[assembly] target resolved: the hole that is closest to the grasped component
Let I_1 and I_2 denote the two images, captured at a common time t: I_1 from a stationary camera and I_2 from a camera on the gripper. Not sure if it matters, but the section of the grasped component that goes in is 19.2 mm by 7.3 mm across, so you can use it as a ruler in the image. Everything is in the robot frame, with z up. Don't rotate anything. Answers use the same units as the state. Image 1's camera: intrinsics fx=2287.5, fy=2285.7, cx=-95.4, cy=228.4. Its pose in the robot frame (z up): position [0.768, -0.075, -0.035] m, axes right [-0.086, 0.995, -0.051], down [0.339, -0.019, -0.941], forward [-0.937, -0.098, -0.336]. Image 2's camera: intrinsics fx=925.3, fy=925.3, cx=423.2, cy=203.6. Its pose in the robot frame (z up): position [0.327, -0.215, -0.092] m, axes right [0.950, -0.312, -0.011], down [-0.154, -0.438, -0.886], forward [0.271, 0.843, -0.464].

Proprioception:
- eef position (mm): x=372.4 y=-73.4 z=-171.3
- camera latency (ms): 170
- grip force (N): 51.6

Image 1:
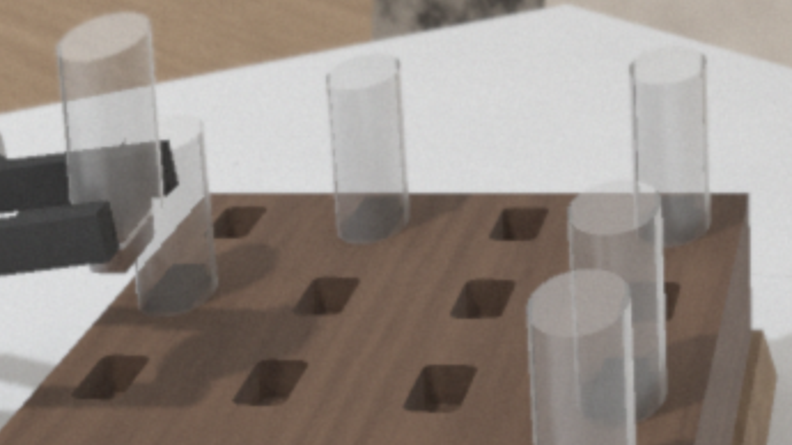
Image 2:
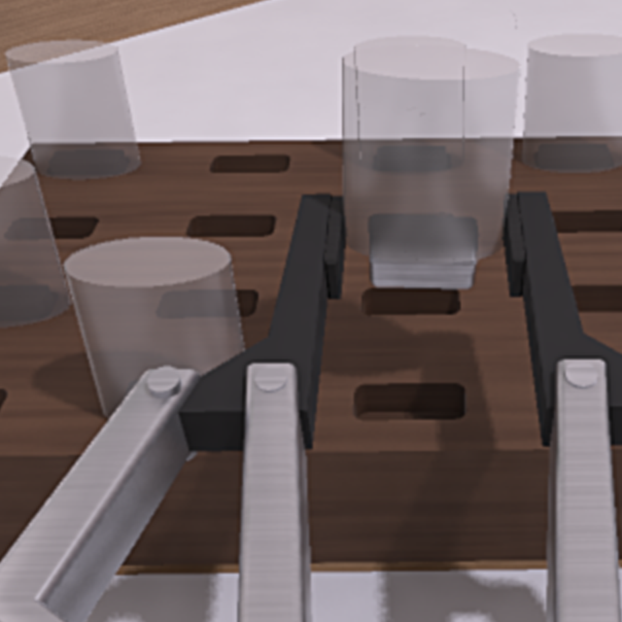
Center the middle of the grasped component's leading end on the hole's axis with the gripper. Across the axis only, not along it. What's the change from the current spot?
x=-4.4 y=-4.7 z=-0.5

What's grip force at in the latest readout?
51.6 N
